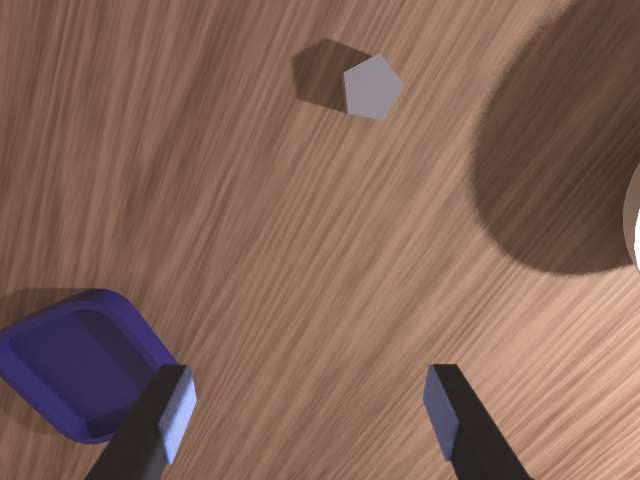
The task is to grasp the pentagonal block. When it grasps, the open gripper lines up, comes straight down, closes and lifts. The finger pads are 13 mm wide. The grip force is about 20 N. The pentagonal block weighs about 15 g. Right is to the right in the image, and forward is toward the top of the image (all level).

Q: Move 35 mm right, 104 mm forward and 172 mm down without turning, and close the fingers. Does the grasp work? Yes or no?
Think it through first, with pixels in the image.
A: Open fingertips: (316, 48) and (414, 50)
Their height above the table: 6 mm
Way in: clear.
The fingers overlap it by 10 mm from their tips.
They only catch its edge, so the first finger pushes it aside.
Answer: No
